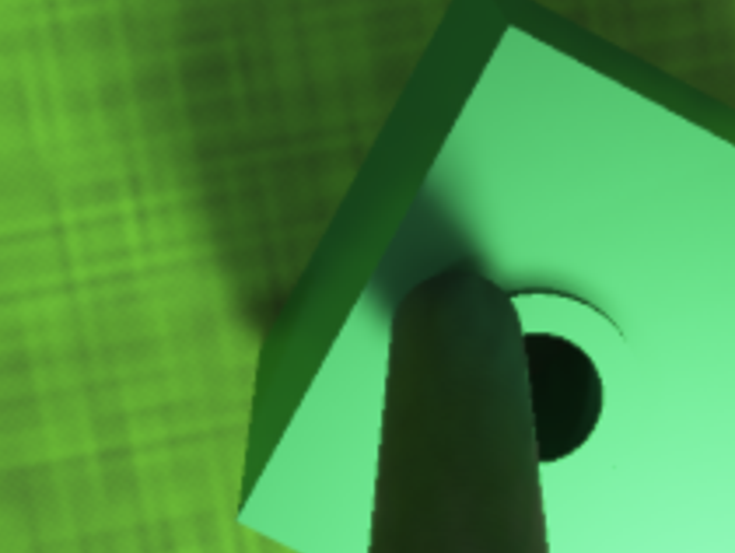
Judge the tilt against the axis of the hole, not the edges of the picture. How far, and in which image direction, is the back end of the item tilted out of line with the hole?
3° to the left

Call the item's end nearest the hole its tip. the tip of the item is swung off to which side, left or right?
right

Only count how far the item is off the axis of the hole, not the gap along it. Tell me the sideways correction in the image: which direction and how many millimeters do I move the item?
Right, 5.2 mm

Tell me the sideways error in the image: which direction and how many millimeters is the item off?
Left, 5.2 mm

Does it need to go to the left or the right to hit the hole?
right

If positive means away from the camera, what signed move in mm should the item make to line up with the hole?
+7.1 mm

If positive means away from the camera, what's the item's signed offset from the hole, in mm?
-7.1 mm
